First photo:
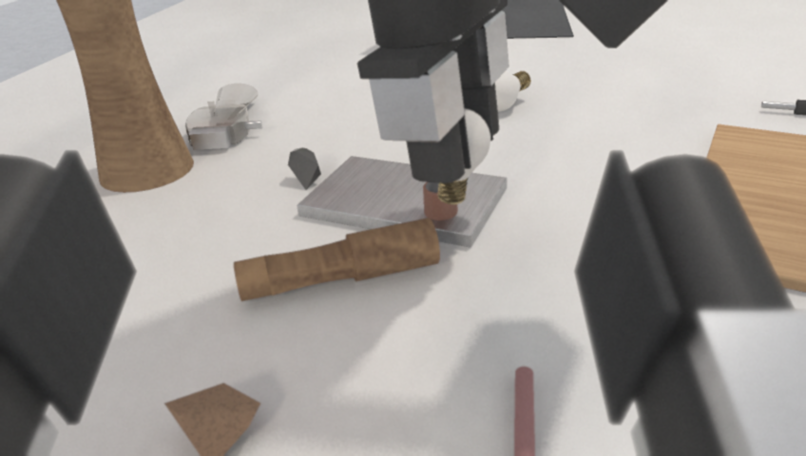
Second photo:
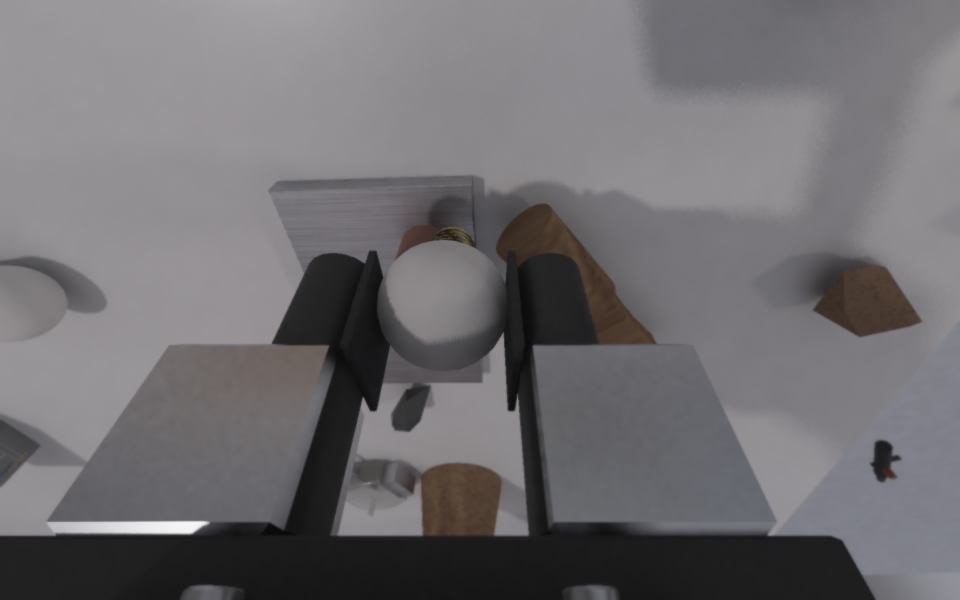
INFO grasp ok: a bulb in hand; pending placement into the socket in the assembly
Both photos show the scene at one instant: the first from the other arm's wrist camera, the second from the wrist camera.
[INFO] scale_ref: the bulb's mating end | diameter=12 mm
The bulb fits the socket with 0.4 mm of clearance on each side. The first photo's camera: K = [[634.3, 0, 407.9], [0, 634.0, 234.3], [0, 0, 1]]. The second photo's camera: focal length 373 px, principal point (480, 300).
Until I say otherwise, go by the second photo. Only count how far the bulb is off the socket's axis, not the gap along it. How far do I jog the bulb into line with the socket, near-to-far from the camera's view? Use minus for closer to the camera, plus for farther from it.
+11.0 mm
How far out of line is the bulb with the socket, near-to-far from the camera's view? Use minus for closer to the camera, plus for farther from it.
-11.0 mm
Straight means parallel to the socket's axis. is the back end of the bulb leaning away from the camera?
no
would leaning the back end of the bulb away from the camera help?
yes
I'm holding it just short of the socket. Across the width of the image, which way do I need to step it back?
To the left.
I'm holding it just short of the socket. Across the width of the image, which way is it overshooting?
To the right.
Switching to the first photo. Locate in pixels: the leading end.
(451, 197)
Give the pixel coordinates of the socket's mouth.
(440, 185)
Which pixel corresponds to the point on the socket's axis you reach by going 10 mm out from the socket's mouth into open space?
(439, 165)
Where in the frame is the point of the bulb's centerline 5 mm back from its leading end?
(452, 187)
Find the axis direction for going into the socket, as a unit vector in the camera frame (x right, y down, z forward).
[0.06, 0.84, 0.54]
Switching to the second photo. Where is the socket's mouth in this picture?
(420, 273)
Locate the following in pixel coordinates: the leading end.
(452, 247)
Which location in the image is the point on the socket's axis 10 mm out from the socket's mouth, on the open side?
(414, 296)
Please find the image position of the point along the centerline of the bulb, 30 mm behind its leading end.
(442, 314)
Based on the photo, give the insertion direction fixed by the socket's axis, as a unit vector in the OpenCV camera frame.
[0.02, -0.65, 0.76]
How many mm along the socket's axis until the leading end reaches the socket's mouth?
0.9 mm
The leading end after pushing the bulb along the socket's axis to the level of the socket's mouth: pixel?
(452, 245)
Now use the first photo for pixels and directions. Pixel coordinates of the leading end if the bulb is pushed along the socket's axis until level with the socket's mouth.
(451, 199)
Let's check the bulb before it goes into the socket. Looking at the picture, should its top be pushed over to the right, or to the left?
Left
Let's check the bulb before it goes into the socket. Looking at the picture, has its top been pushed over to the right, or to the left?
Right
